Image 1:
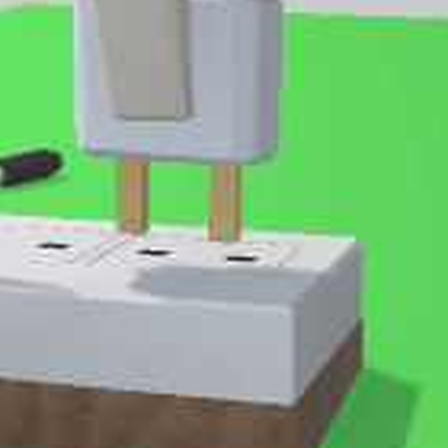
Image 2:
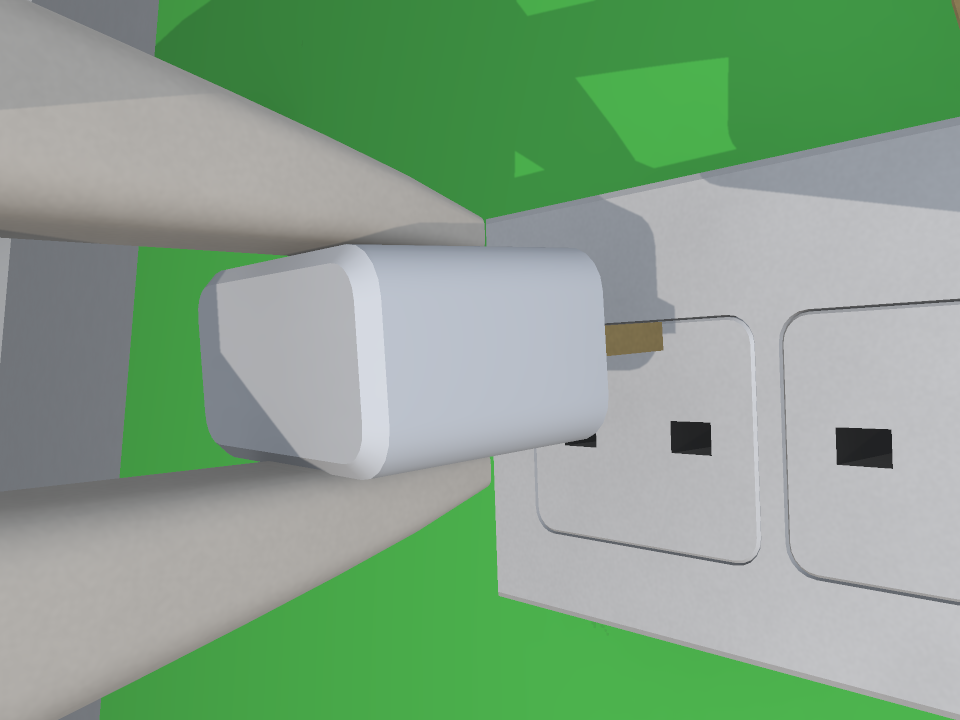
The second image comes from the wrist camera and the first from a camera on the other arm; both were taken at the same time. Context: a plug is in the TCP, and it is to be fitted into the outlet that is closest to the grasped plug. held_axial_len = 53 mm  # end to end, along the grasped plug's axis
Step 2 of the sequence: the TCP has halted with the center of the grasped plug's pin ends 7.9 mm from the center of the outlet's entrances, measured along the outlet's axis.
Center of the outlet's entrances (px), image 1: x=196, y=255
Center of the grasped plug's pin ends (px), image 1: x=178, y=237
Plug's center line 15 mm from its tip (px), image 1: x=178, y=170
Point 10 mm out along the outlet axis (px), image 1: x=195, y=214
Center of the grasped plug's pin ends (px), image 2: x=590, y=338
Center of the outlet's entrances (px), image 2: x=631, y=434
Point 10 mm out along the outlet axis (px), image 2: x=589, y=440
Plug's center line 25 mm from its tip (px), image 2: x=461, y=349
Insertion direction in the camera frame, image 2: [0.76, -0.03, 0.65]
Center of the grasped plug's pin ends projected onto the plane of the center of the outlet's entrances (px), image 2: x=623, y=338
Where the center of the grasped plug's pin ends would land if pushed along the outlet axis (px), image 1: x=179, y=271
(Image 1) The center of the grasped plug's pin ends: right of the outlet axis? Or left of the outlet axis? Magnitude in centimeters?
0.4 cm left
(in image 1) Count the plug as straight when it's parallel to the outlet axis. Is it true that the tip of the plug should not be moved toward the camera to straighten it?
Yes
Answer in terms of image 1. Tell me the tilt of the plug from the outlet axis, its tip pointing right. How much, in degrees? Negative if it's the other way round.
-2
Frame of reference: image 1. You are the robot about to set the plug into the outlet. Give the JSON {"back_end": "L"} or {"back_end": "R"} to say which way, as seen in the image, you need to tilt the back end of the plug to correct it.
{"back_end": "L"}
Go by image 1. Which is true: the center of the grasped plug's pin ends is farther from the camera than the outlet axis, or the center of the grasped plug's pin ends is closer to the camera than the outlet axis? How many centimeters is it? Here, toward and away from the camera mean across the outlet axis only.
1.5 cm closer
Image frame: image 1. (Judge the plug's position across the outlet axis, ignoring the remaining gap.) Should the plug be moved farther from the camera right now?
Yes
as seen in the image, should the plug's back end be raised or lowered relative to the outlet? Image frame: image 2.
it should be raised.
